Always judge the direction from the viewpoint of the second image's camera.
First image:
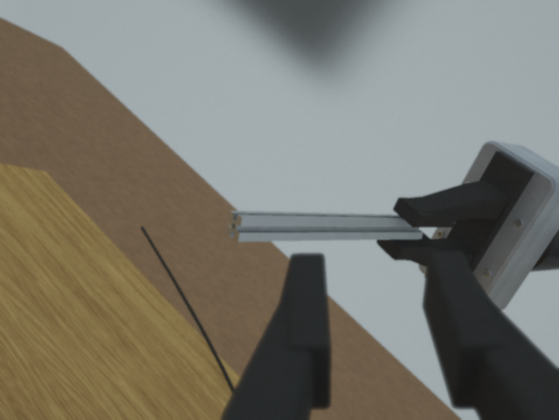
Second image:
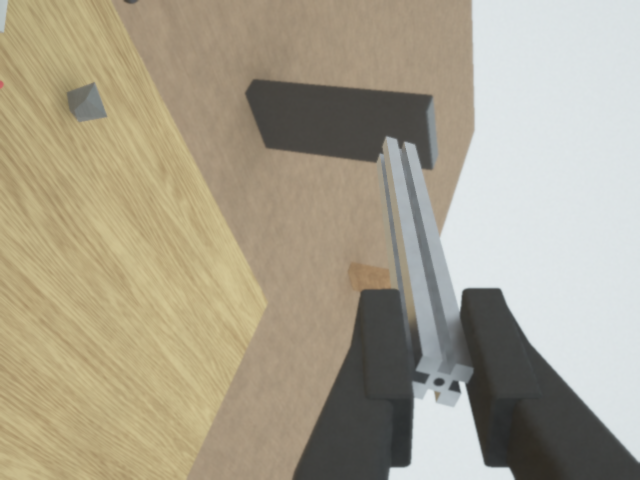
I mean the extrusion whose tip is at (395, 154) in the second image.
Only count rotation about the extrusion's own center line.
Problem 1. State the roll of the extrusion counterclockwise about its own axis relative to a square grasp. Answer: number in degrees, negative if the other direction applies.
-18
